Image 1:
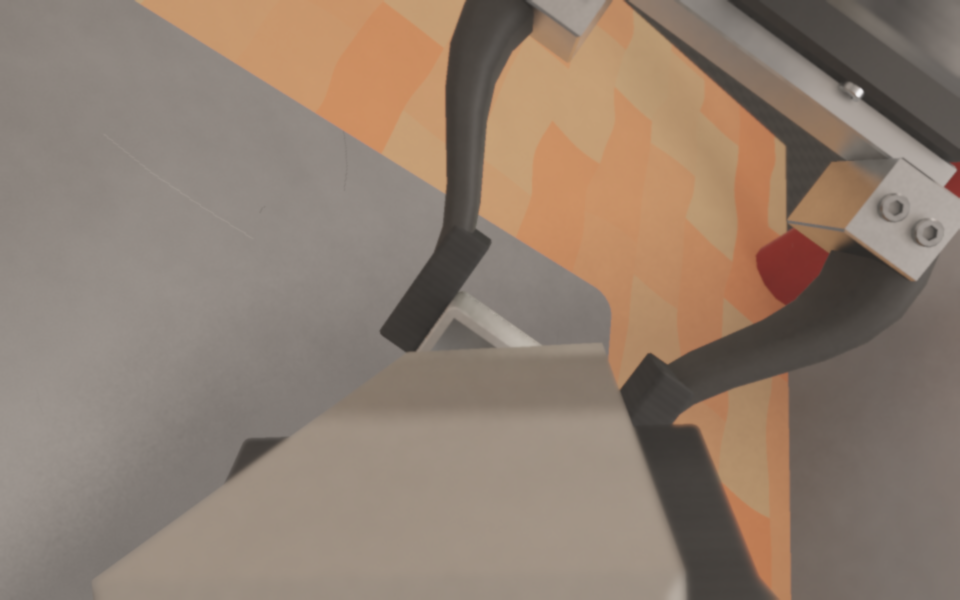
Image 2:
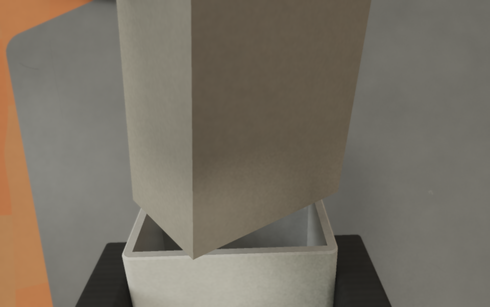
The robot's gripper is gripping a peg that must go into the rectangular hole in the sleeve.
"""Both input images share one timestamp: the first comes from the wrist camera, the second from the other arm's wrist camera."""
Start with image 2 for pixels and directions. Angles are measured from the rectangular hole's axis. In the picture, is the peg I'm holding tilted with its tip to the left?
Yes

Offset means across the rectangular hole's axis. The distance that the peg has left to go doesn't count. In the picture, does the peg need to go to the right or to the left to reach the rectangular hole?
It needs to go to the left.

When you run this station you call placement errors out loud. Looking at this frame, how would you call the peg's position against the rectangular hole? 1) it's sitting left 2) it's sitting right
2

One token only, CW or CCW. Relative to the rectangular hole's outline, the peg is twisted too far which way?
CCW

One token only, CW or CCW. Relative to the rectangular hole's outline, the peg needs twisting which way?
CW

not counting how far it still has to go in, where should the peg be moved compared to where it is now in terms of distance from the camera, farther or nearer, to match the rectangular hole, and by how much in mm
farther, 6 mm
